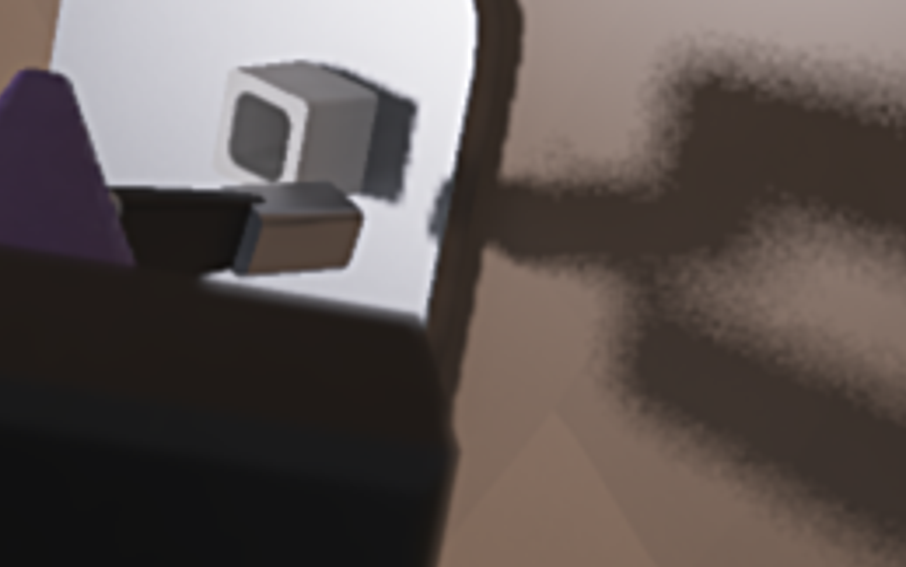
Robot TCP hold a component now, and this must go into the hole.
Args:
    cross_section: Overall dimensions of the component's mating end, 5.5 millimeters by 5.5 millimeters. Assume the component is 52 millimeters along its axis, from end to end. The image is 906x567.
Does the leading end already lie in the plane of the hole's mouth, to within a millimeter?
yes
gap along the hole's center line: 0.5 mm
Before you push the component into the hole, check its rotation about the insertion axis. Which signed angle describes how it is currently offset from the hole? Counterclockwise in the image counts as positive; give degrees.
-8°
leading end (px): [336, 225]
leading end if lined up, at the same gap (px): [254, 138]
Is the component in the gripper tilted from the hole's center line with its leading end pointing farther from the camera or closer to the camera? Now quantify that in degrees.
closer, 5°
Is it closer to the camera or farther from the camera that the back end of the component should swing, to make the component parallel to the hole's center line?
closer
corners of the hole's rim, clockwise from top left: [238, 87], [293, 114], [279, 188], [225, 160]
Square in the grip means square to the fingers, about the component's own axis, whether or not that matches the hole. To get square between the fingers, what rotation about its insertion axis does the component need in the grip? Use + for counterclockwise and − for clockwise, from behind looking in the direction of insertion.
8°
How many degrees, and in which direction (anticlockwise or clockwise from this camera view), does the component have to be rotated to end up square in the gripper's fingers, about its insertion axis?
8°, anticlockwise
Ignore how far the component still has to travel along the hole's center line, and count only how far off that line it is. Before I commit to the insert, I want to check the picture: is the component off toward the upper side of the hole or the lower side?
It's off toward the lower side in the picture.
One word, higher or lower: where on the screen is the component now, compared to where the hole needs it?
lower
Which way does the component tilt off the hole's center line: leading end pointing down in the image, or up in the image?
down
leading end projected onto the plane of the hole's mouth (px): [341, 224]
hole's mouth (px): [258, 137]
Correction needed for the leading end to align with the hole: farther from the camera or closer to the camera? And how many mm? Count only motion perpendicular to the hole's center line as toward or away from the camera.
farther, 7.2 mm
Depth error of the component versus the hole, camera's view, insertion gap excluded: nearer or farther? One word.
nearer
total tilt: 7°
